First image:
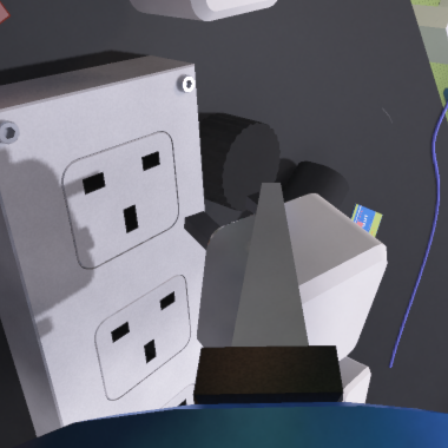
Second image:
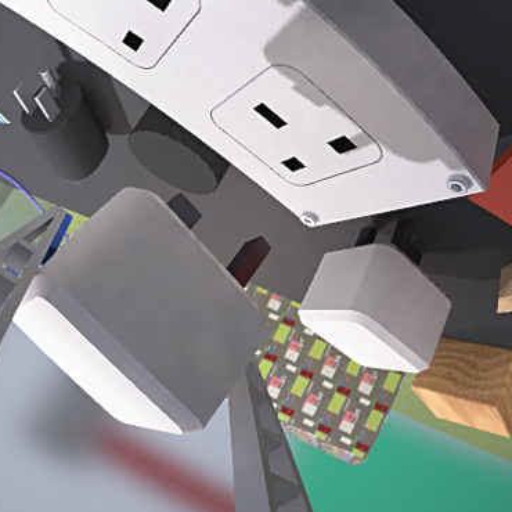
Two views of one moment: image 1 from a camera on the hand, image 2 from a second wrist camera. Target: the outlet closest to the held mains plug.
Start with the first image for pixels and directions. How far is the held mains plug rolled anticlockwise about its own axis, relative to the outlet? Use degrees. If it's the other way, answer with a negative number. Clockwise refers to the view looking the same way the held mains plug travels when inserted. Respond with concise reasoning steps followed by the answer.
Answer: Across its tip, its midline runs from [181, 247] to [256, 218]
Matched to the outlet, that would run from [181, 247] to [256, 218]
So it's rolled about 0°
Answer: 0
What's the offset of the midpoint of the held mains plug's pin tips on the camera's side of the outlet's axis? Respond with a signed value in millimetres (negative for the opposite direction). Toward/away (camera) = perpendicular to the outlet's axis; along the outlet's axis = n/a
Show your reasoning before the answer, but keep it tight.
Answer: The first image: tip at [221, 232], outlet at [127, 198]
The second image: tip at [208, 227], outlet at [291, 133]
Let g be the gap along the axis, d the offset away from the first image's camera, and s the offset downward in the first image
s ≈ -1.1 mm
In the first image it looks 29.1 mm out along the axis: 0.68 g + 0.73 d = 29.1
In the second image it looks -7.6 mm across the axis (right is positive): -0.87 d - 0.49 s = -7.6
Solving: g = 32.8 mm, d = 9.4 mm
Answer: -9.4
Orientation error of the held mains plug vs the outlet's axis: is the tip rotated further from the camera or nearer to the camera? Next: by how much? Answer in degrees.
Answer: Further, 1°
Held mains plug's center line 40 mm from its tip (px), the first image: [308, 315]
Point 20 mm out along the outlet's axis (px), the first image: [171, 216]
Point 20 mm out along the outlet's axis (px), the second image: [261, 192]
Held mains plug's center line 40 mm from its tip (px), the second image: [108, 345]
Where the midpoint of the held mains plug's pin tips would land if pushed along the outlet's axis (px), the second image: [261, 130]
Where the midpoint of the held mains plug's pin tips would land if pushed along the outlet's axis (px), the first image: [148, 203]
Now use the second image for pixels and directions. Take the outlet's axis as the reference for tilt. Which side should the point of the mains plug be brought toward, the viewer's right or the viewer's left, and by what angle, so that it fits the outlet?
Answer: The viewer's left, 8°
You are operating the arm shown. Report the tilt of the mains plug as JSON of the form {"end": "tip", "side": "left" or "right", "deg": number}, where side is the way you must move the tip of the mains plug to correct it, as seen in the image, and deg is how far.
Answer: {"end": "tip", "side": "left", "deg": 8}
